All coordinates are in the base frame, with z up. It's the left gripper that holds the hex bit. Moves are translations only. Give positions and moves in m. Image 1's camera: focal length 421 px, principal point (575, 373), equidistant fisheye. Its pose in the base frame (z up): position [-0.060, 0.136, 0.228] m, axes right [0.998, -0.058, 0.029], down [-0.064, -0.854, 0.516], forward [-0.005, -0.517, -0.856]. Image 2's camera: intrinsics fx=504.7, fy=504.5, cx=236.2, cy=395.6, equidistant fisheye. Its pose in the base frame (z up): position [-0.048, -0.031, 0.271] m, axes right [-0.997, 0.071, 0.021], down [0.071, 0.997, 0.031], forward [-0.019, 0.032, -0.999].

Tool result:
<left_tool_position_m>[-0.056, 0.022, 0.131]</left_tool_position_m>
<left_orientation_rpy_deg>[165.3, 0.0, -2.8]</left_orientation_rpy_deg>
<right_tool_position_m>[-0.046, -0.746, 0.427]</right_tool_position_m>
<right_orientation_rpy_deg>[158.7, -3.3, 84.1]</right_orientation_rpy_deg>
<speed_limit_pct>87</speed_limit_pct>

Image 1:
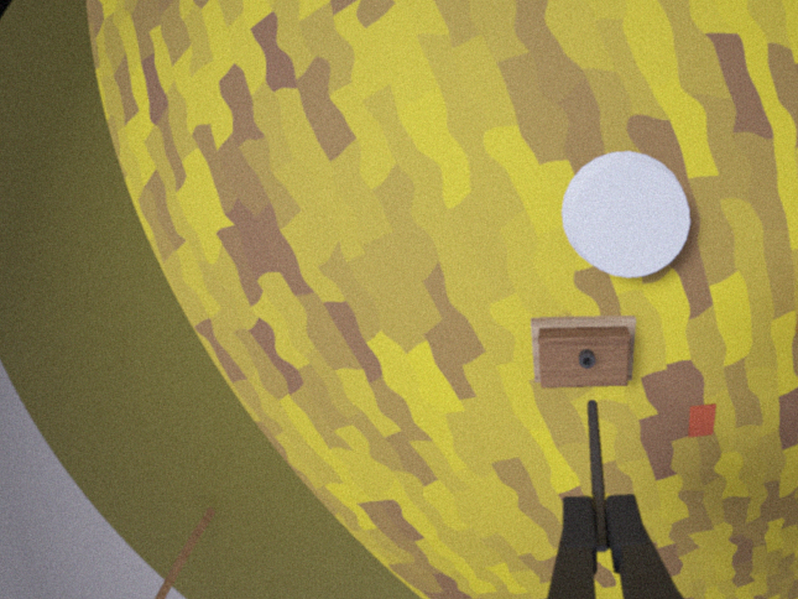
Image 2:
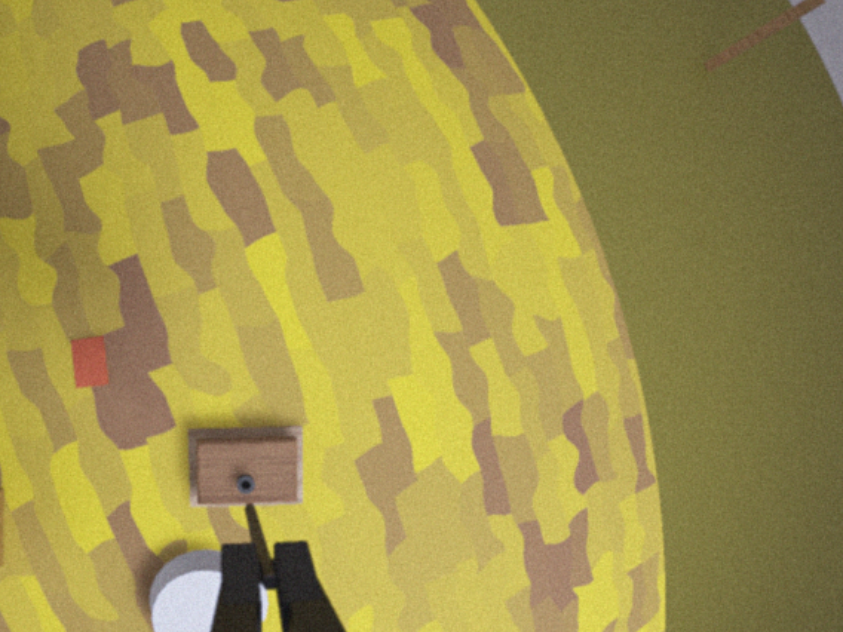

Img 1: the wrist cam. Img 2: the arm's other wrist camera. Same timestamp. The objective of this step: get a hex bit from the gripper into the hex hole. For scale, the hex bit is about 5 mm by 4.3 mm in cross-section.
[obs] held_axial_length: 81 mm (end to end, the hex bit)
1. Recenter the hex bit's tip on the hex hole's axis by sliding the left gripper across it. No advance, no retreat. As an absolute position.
[-0.056, 0.021, 0.131]
